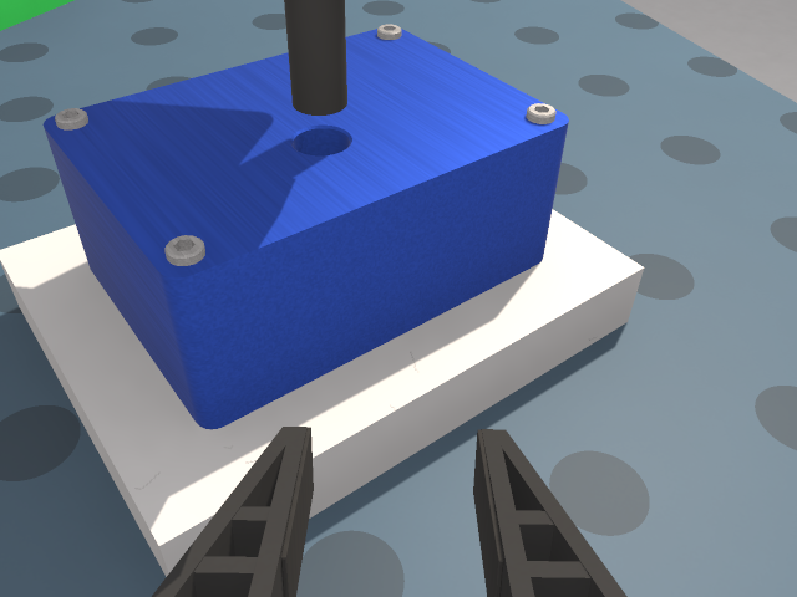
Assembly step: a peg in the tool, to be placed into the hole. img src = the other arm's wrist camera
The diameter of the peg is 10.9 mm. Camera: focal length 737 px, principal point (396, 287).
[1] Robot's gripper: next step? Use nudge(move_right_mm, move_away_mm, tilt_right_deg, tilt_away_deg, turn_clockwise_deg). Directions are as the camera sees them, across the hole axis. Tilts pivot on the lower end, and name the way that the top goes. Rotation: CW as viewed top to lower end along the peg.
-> nudge(-0.2, -0.3, 0, 0, 0)
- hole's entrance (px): (321, 140)
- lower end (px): (320, 102)
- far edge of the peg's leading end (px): (319, 90)
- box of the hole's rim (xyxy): [293, 126, 349, 154]
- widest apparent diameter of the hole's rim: 57 px
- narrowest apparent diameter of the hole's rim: 28 px
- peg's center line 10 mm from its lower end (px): (317, 54)
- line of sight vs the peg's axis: 63 degrees
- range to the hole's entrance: 15.5 cm
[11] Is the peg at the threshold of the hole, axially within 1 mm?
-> no
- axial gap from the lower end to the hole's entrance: 8.1 mm
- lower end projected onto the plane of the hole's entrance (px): (322, 139)
